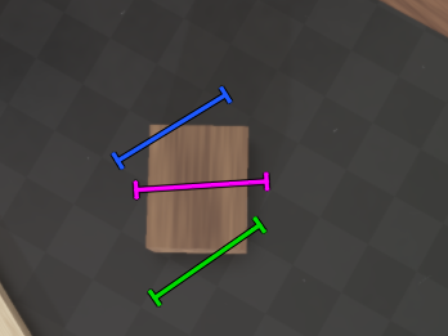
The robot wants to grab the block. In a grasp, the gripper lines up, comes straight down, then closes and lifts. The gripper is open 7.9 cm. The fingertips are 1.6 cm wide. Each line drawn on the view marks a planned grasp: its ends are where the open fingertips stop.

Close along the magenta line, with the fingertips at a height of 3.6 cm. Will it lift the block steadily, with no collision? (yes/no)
yes
